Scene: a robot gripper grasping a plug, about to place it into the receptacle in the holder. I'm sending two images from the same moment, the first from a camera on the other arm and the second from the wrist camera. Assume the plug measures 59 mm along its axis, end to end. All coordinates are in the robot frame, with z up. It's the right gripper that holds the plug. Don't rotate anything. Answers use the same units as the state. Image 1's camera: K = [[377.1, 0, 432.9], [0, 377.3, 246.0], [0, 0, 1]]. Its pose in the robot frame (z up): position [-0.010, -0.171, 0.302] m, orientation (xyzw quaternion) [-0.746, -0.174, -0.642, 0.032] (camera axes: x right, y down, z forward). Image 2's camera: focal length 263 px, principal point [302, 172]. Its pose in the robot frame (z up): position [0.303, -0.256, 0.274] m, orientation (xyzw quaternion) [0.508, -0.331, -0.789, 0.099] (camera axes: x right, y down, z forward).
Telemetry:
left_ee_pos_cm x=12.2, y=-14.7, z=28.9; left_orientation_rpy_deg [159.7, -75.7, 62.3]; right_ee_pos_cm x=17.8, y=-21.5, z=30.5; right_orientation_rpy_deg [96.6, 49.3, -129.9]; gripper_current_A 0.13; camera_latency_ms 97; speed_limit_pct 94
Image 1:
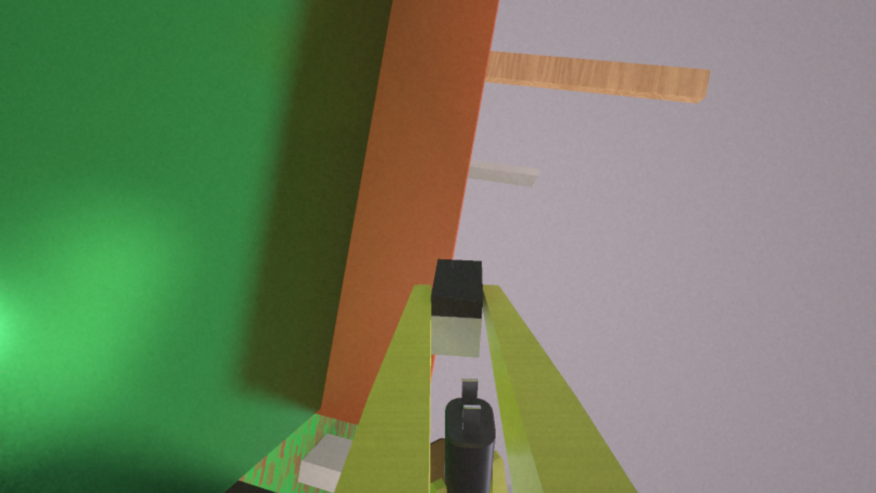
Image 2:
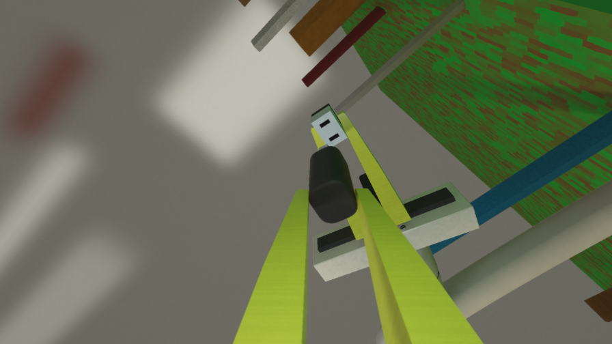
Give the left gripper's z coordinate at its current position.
28.9
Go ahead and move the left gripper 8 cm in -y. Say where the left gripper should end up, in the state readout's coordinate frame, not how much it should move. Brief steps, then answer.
Now at x=12.2, y=-14.7, z=28.9
Move by x=0.0, y=-8.0, z=0.0
x: 12.2 + 0.0 = 12.2
y: -14.7 - 8.0 = -22.7
z: 28.9 + 0.0 = 28.9
Answer: x=12.2, y=-22.7, z=28.9
